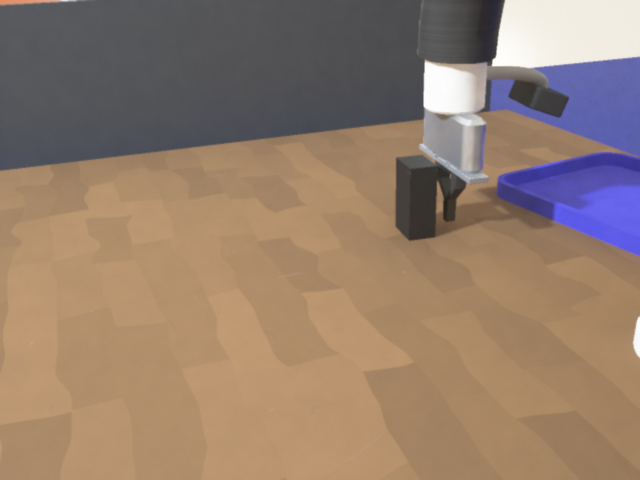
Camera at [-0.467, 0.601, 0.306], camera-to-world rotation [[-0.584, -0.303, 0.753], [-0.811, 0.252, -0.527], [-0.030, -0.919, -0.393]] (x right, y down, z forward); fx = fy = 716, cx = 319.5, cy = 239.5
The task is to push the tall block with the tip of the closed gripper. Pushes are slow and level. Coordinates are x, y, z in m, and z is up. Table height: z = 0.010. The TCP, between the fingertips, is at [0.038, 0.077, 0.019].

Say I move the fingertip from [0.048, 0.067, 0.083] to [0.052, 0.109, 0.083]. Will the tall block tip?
Yes
